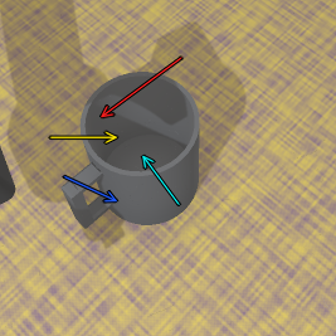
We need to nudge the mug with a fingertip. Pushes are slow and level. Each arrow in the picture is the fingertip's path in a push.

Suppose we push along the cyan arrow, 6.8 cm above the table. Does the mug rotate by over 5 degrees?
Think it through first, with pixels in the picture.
The push goes from (178, 204) to (143, 156).
In the picture, it goes mostly up.
The center of mass is at (139, 160). Projected to the push's height, it's at (136, 145).
The push's line passes through the center of mass.
Pushing up, through the center of mass, slides it with almost no turn.
Answer: No.
